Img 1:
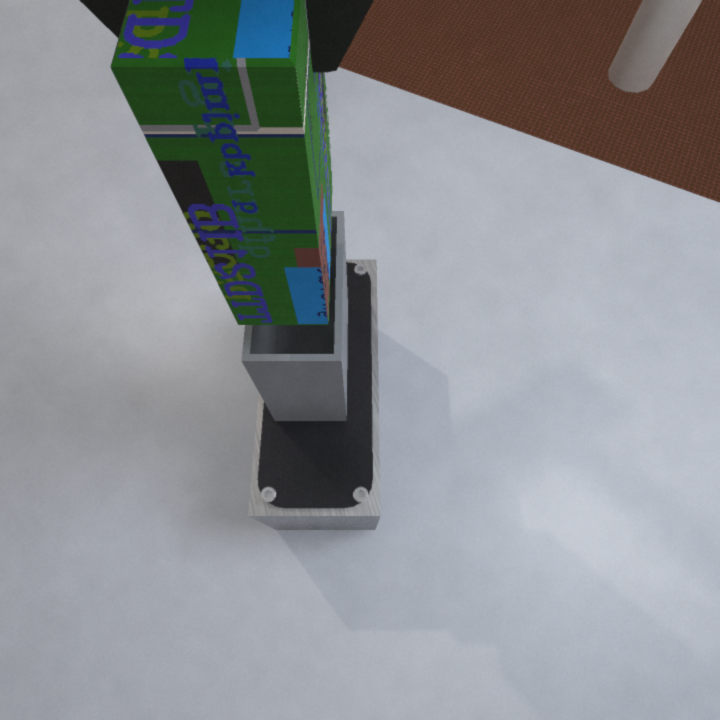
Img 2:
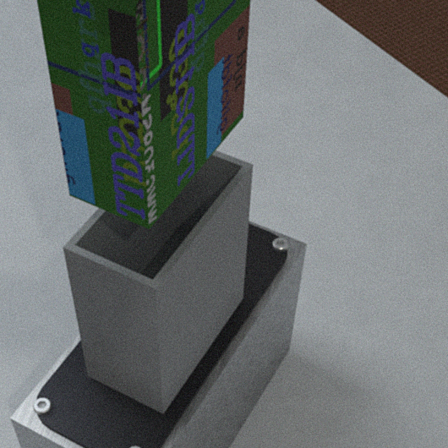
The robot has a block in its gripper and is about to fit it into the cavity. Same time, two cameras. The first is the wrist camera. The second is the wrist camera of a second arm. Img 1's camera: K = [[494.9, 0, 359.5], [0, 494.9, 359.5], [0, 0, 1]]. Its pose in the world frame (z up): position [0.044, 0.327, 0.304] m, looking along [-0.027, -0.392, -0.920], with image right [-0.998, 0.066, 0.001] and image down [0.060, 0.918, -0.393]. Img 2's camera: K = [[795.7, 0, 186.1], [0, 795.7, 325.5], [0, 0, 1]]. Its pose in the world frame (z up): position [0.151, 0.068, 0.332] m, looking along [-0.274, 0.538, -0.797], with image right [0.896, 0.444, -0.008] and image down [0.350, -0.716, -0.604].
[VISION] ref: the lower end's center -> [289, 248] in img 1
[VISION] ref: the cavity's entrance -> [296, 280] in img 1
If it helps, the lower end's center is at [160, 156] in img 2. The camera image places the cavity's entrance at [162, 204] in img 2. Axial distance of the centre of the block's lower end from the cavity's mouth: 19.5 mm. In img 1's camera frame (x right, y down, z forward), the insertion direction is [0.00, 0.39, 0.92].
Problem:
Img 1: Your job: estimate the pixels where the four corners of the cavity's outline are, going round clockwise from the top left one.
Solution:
[262, 216], [337, 216], [334, 353], [249, 353]

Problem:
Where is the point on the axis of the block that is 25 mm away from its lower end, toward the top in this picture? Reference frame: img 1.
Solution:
[277, 193]

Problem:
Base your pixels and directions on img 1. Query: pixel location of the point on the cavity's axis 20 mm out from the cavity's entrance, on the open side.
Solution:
[288, 246]

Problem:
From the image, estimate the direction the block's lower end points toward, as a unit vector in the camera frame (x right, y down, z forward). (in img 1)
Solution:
[0.00, 0.39, 0.92]

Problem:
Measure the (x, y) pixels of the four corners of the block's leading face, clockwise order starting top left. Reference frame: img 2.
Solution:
[170, 95], [239, 120], [148, 228], [73, 196]

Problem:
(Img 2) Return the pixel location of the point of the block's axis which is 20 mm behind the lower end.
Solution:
[157, 101]

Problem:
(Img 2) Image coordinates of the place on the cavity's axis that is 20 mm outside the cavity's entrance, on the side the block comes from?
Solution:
[159, 155]

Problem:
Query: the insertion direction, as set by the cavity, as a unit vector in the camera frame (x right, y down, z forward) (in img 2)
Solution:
[0.01, 0.60, 0.80]

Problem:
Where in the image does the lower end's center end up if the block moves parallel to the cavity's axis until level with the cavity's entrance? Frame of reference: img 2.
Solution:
[162, 203]

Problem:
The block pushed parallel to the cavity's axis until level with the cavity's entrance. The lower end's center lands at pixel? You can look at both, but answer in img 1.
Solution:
[296, 281]

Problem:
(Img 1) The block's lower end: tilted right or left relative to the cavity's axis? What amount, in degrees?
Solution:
0 degrees

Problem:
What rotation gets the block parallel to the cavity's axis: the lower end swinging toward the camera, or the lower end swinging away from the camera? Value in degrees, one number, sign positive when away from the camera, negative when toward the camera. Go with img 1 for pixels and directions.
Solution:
0

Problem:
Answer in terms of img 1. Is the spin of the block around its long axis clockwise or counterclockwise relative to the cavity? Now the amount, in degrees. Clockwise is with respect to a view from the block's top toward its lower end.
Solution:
0 degrees

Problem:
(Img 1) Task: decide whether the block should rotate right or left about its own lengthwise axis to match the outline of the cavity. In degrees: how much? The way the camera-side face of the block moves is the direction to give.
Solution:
0 degrees

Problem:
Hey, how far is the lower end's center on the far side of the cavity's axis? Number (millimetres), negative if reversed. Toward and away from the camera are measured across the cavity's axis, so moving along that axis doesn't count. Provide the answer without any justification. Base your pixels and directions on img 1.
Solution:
-0.1

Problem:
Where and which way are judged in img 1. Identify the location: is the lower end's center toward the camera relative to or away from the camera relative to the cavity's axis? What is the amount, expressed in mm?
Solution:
0.1 mm toward
